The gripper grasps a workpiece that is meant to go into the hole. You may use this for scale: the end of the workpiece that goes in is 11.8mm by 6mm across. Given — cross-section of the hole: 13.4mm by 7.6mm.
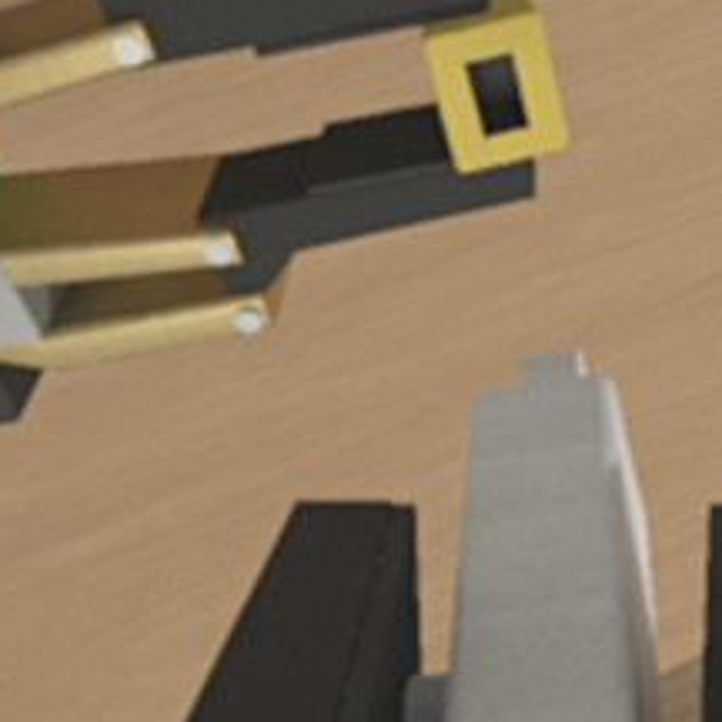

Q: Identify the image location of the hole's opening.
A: [497, 96]

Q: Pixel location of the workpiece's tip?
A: [560, 392]

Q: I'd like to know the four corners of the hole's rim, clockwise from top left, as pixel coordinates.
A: [462, 63], [512, 51], [531, 127], [483, 139]

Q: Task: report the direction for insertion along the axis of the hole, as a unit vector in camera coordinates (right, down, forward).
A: [-0.13, -0.51, 0.85]

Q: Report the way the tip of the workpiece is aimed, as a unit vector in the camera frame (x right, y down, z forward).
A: [0.00, -0.54, 0.84]

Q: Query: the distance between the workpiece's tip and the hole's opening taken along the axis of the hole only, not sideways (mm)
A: 67.4 mm

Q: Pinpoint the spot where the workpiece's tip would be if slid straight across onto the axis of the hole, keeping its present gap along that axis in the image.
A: [560, 392]

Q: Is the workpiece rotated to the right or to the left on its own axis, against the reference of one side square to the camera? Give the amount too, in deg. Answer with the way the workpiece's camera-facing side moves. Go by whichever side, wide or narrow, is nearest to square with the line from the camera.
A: left, 11°

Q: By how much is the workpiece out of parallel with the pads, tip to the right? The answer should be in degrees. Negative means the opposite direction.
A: -1

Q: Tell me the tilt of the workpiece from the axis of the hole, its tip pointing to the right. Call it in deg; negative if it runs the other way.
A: 8

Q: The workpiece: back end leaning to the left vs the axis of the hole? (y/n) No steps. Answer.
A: yes

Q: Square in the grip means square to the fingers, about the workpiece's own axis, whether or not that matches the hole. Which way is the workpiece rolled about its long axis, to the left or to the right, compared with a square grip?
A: left
